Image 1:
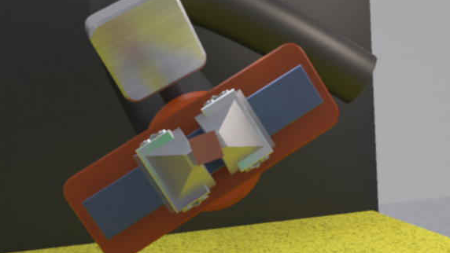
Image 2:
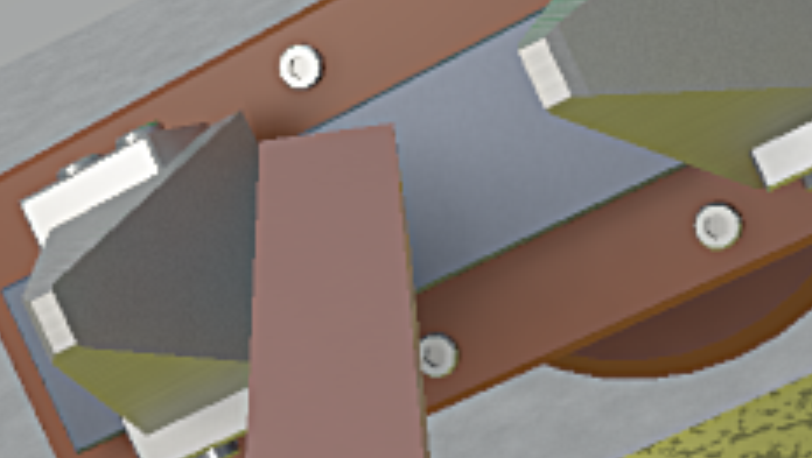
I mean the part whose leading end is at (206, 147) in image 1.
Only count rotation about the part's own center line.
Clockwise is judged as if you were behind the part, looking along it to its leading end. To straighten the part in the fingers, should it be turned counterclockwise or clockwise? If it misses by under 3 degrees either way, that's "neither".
clockwise
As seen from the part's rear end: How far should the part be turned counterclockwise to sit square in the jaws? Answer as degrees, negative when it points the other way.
-12
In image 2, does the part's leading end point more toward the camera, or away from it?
away
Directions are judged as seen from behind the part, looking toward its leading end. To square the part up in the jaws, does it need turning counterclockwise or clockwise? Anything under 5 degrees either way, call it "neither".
clockwise
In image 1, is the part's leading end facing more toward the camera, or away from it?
toward
